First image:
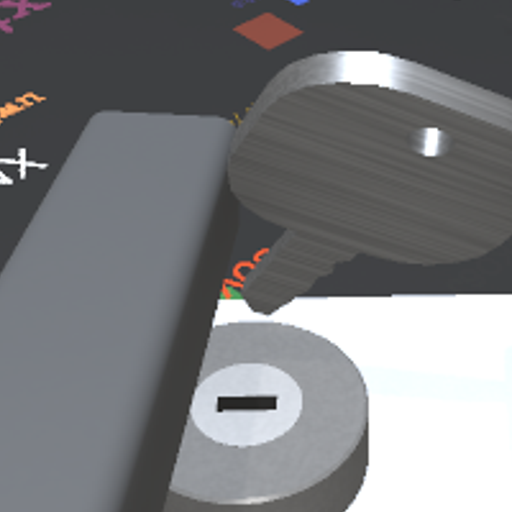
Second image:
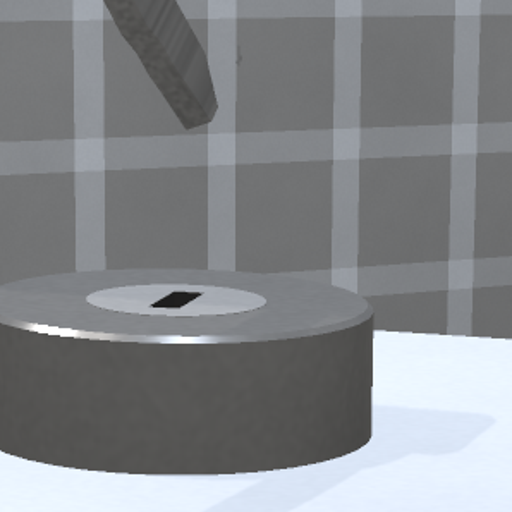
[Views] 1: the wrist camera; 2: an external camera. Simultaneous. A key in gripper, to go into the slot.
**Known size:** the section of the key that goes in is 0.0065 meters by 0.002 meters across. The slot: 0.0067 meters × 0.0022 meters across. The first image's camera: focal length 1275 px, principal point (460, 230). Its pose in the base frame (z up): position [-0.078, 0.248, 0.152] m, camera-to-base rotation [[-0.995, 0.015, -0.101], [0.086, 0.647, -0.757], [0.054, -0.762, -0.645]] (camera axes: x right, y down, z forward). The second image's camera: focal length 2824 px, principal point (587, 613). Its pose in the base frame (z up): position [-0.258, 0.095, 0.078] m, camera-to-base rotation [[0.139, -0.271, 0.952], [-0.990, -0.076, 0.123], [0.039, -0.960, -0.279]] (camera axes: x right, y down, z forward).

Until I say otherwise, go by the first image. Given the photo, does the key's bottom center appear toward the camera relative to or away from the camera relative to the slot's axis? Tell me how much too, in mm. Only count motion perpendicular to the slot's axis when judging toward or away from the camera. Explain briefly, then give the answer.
The first image: bottom at (261, 305), slot at (247, 403)
The second image: bottom at (202, 118), slot at (176, 300)
Let g be the gap along the axis, d the offset away from the first image's camera, and s the offset to the right in the first image
s ≈ 2.4 mm
In the first image it looks 10.3 mm out along the axis: 0.67 g + 0.74 d - 0.01 s = 10.3
In the second image it looks 12.3 mm out along the axis: 0.98 g - 0.03 d - 0.17 s = 12.3
Solving: g = 13.0 mm, d = 2.2 mm
Final answer: Away, 2.2 mm

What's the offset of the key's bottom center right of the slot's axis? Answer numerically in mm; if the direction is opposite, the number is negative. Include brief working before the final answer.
Bottom at (261, 305), slot at (247, 403)
Gap along the axis ≈ 13.0 mm
Pushed straight in, it lands at (267, 387)
Its miss has a component of 21.2 px right
Scale that way ≈ 8.92 px/mm
Offset = 21.2 / 8.92 = 2.4 mm
Final answer: 2.4

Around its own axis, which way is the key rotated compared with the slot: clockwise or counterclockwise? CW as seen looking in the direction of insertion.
Clockwise

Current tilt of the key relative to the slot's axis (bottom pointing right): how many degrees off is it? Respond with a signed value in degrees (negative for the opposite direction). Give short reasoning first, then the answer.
Bottom at (261, 305)
30 mm back along its center line: (375, 185)
If it were straight, that would be at (246, 71)
The difference has a component of 116.5 px right
At about 11.03 px/mm, that's 116.5 / 11.03 = 10.6 mm
Its top leans asin(10.6 / 30) = 21° that way, so its bottom points left
Final answer: -21

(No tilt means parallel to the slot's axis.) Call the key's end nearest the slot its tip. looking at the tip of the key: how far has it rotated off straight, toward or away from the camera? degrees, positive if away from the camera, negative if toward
+26°

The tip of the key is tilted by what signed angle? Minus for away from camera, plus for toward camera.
-26°
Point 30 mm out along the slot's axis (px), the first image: (230, 196)
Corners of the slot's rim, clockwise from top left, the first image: (217, 397), (277, 395), (276, 410), (216, 412)
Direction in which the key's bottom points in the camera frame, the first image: [-0.46, 0.40, 0.79]
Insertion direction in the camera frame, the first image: [-0.05, 0.76, 0.65]
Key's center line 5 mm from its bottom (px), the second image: (167, 56)
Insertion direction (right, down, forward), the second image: [-0.04, 0.96, 0.28]
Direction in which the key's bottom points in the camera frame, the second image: [0.39, 0.73, 0.56]
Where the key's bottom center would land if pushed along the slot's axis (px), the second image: (202, 307)
